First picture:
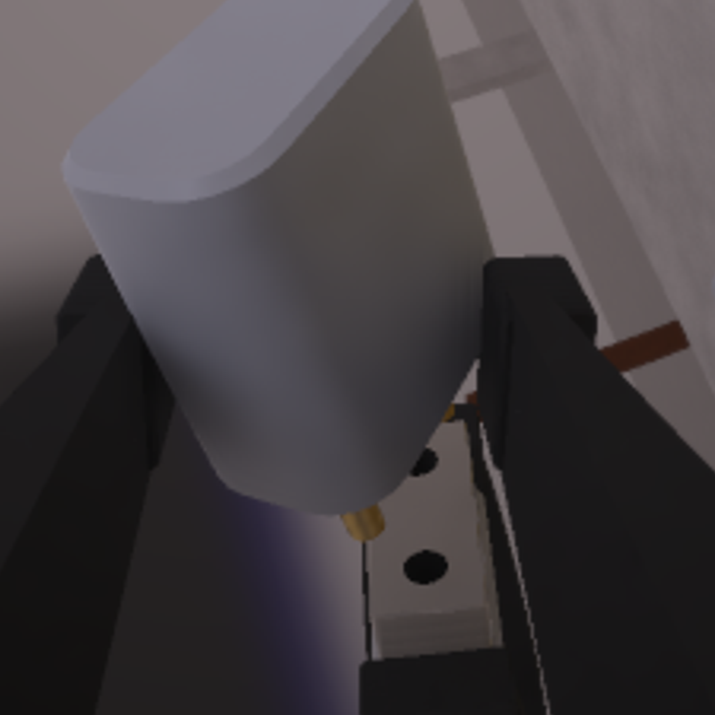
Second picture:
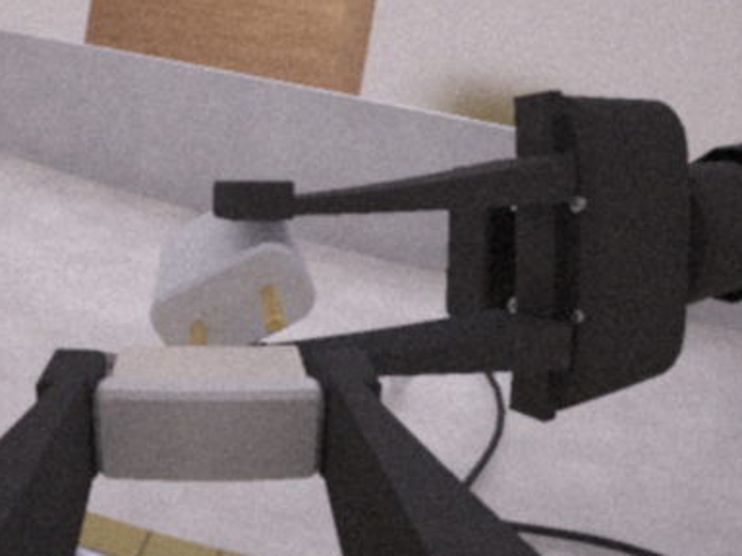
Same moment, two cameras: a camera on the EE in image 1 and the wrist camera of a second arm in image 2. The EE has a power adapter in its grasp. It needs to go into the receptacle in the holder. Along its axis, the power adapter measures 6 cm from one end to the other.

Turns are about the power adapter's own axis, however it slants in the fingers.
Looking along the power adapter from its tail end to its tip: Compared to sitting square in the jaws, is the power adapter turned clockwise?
yes
